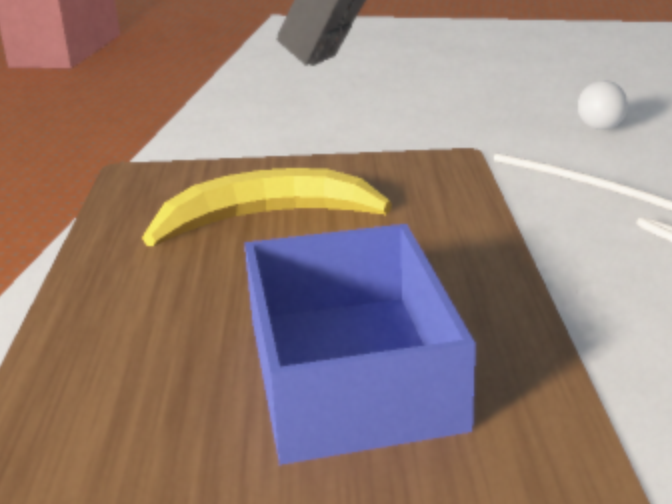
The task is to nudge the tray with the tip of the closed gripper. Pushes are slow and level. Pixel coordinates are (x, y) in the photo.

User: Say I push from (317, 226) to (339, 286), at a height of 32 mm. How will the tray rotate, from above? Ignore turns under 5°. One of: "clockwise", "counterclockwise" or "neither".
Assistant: neither
